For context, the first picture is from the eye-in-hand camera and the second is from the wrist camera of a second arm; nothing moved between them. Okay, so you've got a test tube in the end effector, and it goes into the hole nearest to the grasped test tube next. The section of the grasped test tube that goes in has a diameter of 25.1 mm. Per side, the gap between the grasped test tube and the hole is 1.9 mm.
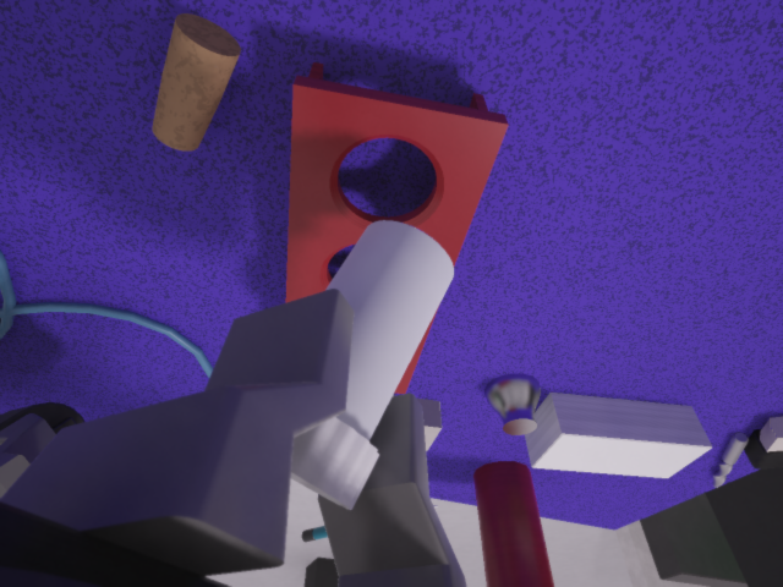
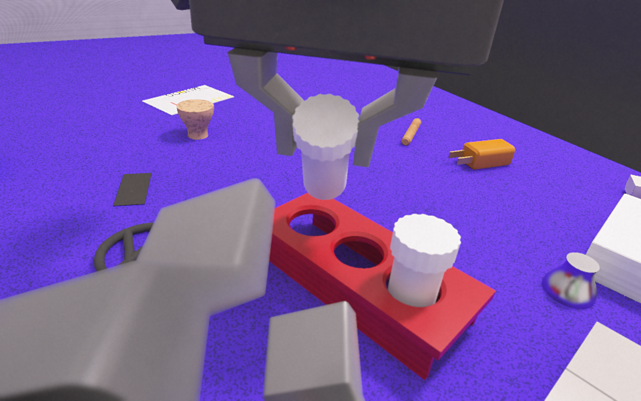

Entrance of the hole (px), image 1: [387, 188]
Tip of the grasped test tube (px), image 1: [409, 253]
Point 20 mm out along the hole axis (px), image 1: [386, 231]
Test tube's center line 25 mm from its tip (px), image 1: [362, 333]
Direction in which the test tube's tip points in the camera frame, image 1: [0.45, -0.78, 0.44]
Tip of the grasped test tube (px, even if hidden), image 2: [324, 181]
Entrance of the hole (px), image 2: [312, 219]
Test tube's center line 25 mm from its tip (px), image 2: [325, 158]
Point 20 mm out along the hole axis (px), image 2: [314, 192]
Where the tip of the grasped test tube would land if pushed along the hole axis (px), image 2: [321, 217]
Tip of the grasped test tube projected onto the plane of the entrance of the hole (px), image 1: [407, 196]

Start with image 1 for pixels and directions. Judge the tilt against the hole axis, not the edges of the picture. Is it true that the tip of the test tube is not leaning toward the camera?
No

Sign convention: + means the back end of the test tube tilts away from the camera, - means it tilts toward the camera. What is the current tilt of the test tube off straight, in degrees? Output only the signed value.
+14.2

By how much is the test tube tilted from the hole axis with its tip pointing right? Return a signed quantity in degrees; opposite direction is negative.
27.0

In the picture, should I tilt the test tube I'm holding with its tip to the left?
Yes

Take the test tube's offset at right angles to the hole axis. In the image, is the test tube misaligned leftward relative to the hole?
No

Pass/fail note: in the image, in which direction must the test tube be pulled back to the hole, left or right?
Left

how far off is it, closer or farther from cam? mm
farther, 2.9 mm
